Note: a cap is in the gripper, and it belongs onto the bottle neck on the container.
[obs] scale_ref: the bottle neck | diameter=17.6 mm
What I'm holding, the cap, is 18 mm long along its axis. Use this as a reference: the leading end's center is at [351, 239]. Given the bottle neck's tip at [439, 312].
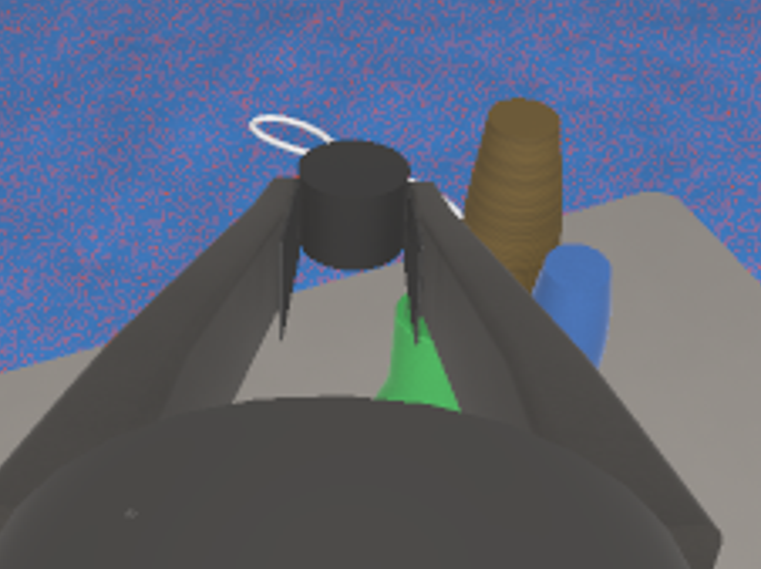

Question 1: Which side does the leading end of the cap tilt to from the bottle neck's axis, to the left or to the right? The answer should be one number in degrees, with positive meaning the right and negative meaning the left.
+1
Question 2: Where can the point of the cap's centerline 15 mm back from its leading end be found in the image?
[353, 179]
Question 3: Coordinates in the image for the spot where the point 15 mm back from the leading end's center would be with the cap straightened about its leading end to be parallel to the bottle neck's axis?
[355, 179]
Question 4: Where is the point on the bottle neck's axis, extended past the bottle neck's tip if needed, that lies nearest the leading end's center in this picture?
[441, 301]
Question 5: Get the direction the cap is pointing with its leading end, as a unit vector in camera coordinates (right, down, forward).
[-0.03, 0.81, 0.58]
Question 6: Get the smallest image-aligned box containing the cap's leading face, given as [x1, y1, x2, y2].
[299, 209, 404, 271]
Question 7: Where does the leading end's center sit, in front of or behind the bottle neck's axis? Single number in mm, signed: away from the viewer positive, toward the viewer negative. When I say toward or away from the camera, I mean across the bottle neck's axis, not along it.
+17.6
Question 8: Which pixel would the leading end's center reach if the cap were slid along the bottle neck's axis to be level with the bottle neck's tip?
[351, 250]
